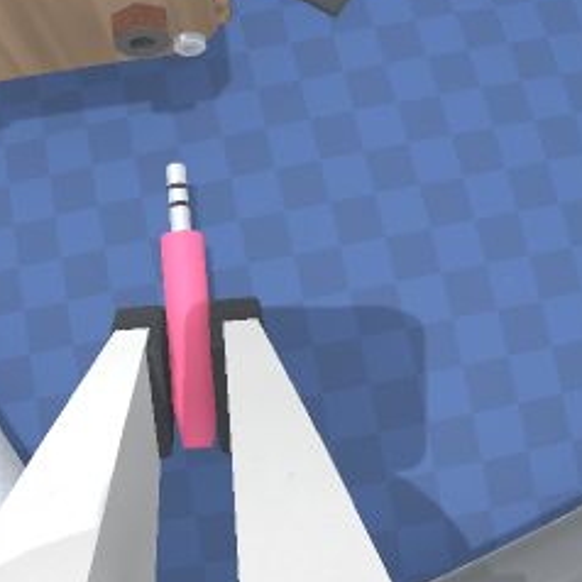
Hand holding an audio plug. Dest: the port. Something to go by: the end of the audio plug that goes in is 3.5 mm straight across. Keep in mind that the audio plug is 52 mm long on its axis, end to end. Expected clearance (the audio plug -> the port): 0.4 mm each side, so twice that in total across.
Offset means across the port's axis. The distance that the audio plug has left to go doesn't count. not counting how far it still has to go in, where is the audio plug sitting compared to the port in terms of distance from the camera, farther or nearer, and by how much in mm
farther, 22.8 mm
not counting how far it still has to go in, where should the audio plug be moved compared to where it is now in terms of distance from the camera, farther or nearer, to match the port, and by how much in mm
nearer, 22.8 mm
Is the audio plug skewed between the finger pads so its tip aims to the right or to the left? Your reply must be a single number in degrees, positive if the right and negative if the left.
0
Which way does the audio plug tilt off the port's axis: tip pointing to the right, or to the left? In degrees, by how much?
left, 1°
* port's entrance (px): (142, 43)
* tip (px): (175, 164)
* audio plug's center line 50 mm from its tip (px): (197, 437)
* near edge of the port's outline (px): (141, 36)
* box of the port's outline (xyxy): [129, 36, 155, 49]
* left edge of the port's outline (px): (129, 44)
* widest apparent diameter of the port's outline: 26 px
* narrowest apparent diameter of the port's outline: 13 px
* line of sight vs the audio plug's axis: 68°
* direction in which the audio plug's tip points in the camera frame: [-0.07, -0.98, 0.21]
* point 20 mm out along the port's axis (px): (149, 152)
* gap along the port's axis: 1.33 cm
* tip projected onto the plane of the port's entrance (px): (170, 100)
